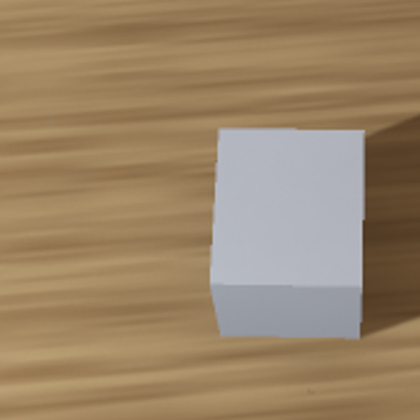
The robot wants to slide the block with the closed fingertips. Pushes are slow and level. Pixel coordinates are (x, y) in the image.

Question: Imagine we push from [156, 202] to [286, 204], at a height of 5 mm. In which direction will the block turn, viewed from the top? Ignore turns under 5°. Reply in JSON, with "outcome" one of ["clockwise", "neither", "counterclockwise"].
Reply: {"outcome": "clockwise"}
